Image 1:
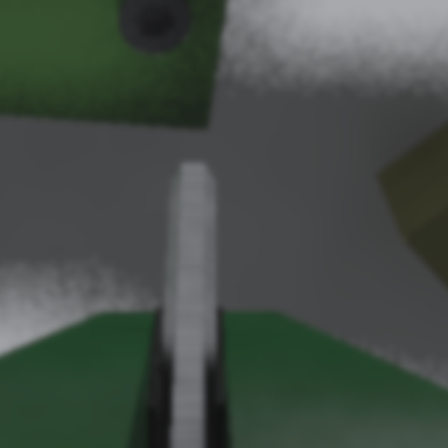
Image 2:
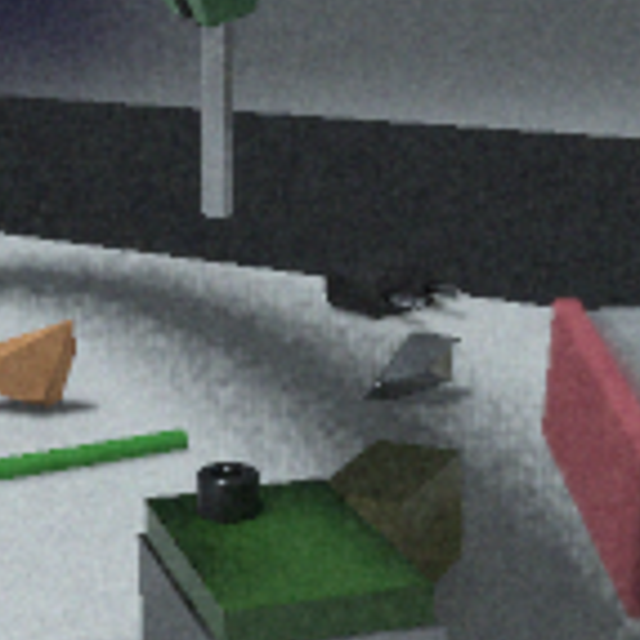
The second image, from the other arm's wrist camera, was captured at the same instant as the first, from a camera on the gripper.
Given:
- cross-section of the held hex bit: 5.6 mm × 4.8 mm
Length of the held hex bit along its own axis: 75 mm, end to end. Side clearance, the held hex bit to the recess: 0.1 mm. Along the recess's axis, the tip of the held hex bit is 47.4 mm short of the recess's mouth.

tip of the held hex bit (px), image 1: [193, 179]
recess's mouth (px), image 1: [155, 22]
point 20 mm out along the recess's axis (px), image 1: [165, 80]
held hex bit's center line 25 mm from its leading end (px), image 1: [190, 291]
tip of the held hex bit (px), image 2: [218, 214]
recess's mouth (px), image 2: [227, 471]
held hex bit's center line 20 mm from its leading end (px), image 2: [217, 107]
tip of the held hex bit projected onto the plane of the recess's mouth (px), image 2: [227, 469]
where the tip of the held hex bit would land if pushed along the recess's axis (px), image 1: [163, 25]
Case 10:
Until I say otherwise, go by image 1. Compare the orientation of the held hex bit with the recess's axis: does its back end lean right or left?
left
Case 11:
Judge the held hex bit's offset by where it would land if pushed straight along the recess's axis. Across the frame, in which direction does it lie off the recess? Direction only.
right
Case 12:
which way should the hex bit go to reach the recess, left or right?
left
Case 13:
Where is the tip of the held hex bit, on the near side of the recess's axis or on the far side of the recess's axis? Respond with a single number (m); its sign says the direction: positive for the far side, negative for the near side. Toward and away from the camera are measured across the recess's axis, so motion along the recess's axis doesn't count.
0.001
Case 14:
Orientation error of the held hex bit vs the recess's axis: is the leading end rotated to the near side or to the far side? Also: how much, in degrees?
1 degree to the far side
